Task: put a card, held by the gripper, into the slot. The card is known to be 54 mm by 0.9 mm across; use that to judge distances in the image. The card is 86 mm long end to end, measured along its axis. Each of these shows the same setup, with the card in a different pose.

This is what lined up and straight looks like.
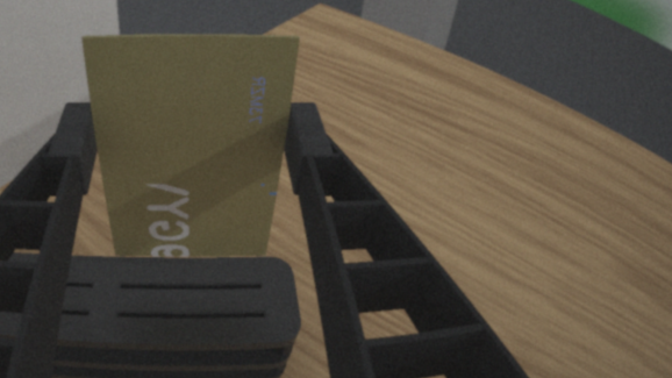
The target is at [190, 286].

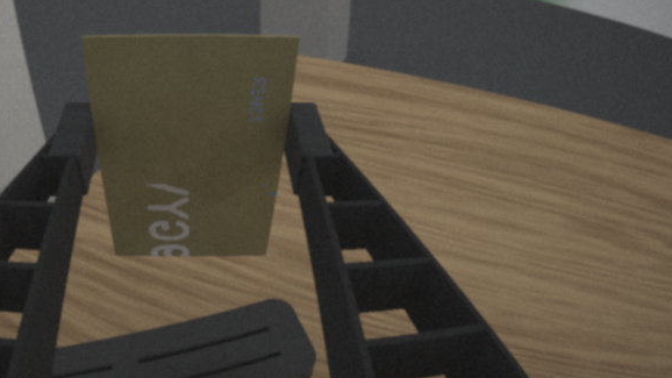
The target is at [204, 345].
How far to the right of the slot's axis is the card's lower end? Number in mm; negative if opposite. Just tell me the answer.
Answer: -2.6
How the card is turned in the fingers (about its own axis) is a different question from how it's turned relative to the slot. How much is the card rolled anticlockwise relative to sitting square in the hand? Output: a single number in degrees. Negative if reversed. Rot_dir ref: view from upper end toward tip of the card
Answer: 0
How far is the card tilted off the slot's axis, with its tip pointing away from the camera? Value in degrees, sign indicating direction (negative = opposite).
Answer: 5

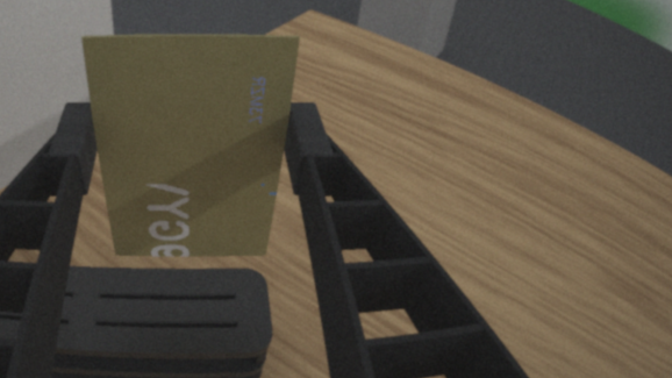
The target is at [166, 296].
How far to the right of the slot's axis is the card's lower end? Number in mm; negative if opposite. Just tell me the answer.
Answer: 9.6
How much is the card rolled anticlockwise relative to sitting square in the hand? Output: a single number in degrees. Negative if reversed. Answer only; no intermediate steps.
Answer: 0
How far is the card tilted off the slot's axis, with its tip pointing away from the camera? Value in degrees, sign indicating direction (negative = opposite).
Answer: 0

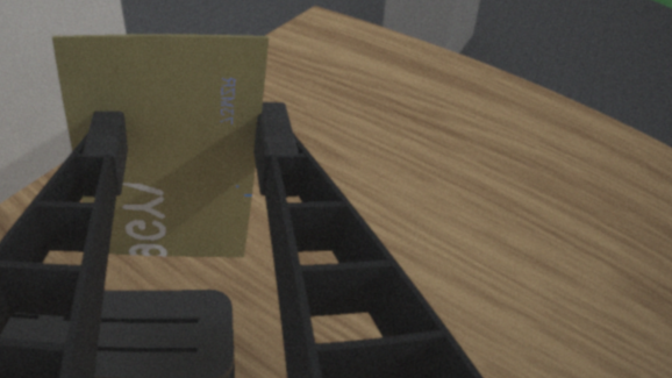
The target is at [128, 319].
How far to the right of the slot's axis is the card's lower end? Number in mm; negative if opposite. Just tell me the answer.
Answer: 21.3
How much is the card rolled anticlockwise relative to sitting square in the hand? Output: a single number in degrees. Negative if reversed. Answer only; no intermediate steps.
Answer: -1

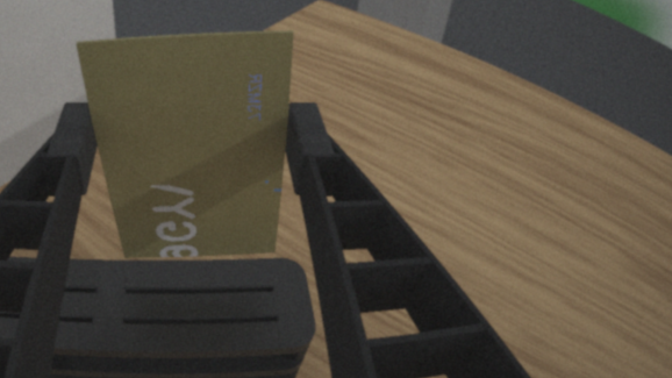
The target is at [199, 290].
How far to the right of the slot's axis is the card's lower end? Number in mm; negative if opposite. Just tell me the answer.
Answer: -0.2
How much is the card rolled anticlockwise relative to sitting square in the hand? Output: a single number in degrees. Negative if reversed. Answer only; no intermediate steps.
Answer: 0

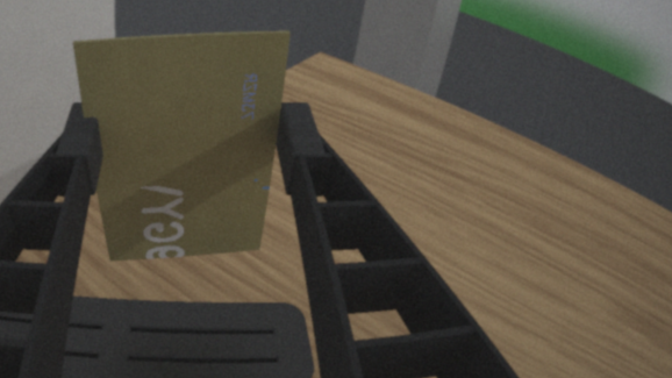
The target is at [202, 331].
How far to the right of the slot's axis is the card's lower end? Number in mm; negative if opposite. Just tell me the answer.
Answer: -8.6
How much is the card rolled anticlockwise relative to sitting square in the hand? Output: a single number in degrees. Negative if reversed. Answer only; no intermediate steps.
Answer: 6
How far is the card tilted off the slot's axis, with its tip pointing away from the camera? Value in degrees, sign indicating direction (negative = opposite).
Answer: 6

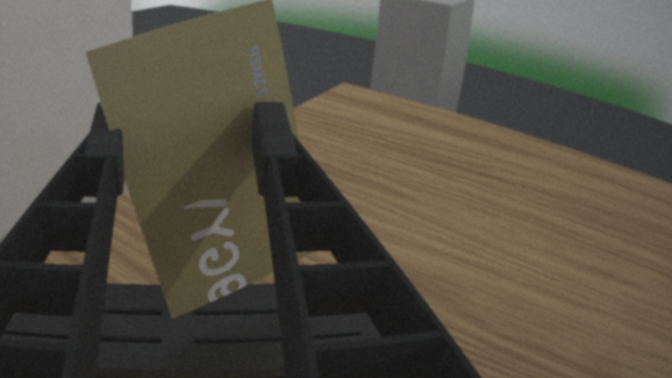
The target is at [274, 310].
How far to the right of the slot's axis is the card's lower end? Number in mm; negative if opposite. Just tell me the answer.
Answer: -10.1
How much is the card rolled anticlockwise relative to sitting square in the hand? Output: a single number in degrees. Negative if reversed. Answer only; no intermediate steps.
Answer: 22
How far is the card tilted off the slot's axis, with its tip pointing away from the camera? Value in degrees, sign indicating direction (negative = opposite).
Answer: -2

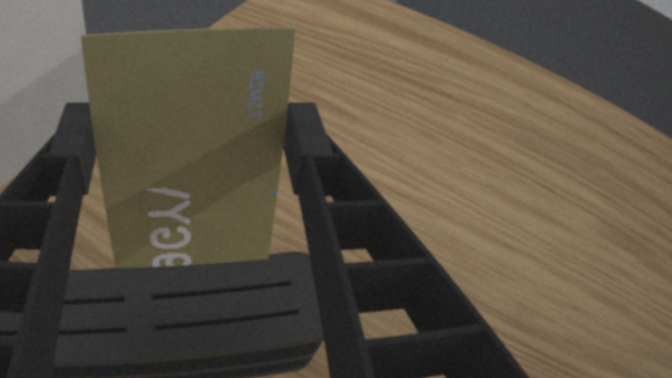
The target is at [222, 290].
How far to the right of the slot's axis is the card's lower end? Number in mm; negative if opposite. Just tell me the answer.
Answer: -12.0
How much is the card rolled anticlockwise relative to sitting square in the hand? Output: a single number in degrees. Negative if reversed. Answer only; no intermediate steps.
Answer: 4
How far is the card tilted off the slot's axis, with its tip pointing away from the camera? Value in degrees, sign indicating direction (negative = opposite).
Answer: -10
